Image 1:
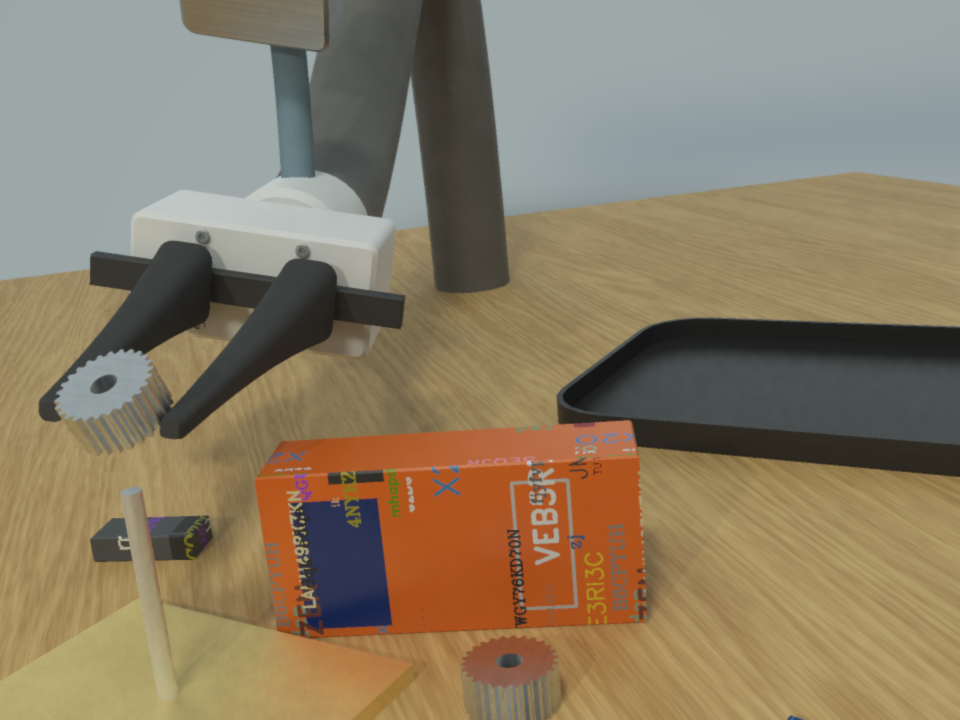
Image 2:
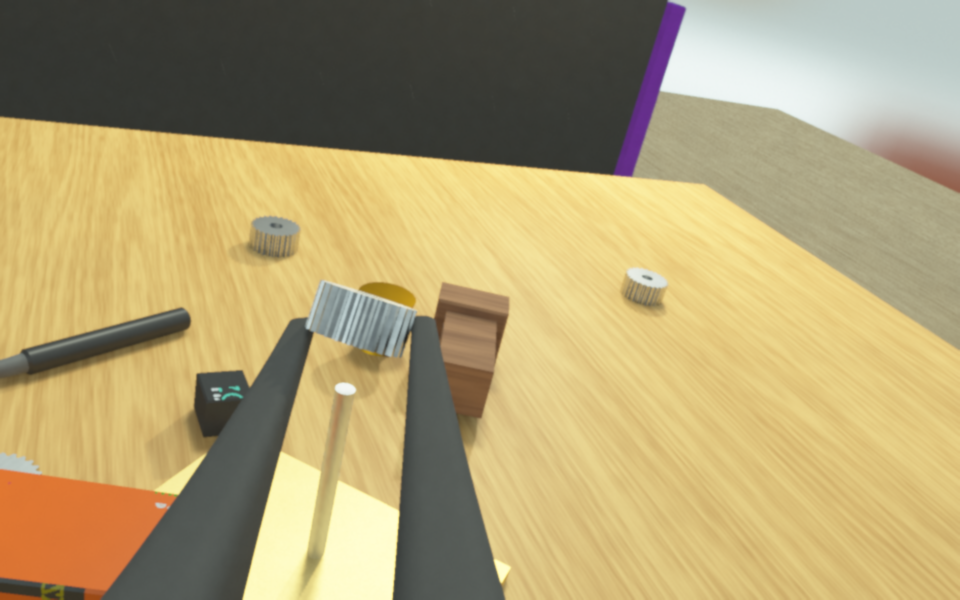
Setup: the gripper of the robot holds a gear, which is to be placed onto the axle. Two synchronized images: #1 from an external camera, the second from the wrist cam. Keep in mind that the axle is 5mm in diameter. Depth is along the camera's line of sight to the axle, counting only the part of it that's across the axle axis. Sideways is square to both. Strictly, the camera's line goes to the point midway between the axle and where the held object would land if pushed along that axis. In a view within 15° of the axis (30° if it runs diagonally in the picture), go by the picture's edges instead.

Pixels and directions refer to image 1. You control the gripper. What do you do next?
Tilt the gear's top 17 degrees to the right and 21 degrees further from the camera, pivoting on its bottom. Shift the gear 1.8 mm to the left and 4.3 mm nearer to the camera. Then push it straight on.

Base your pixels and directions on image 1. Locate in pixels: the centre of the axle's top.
(131, 491)

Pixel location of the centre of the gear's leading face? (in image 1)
(125, 418)

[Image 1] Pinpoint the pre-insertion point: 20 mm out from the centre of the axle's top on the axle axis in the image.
(116, 411)

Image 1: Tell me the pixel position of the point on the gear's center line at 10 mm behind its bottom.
(106, 389)

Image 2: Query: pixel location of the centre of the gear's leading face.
(354, 342)

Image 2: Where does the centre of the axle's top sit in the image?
(345, 388)

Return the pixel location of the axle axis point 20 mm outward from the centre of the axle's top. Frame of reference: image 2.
(357, 319)

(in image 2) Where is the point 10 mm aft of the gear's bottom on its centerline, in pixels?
(367, 301)

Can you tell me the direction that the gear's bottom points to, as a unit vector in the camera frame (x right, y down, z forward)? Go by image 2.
[-0.31, 0.95, -0.01]

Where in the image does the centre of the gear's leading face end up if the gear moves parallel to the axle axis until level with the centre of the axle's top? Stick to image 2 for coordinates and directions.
(343, 399)

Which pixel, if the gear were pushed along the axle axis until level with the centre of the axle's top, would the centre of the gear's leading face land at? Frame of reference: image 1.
(137, 483)

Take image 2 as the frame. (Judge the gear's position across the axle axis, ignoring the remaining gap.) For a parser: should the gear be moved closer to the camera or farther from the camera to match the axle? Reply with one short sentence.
It should be moved farther from the camera.

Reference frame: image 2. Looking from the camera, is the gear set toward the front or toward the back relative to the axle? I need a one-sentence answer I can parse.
It is set toward the front.
